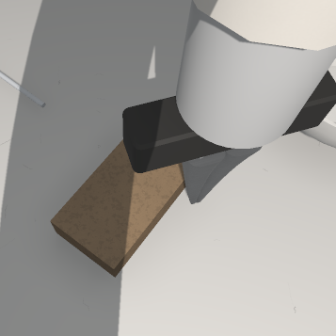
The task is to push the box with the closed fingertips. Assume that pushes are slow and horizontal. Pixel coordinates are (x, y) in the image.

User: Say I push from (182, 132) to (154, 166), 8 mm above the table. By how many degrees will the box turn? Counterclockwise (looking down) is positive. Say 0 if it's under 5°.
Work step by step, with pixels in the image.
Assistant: In the image, it goes mostly down.
The center of mass is at (129, 194).
The push's line passes through the center of mass.
Pushing down, through the center of mass, slides it with almost no turn.
Answer: 0
